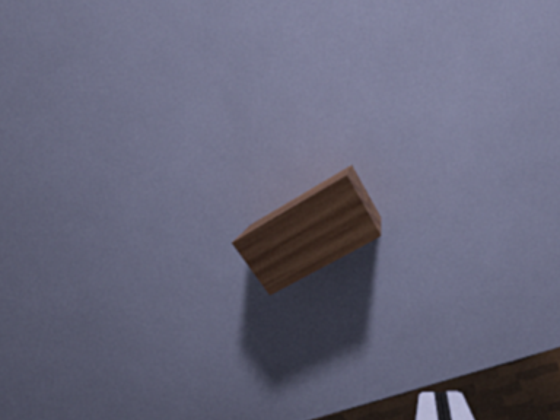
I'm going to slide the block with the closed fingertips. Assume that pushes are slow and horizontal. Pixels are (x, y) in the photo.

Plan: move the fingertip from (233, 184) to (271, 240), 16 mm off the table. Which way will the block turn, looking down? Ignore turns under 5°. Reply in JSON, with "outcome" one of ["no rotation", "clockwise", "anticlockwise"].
{"outcome": "anticlockwise"}
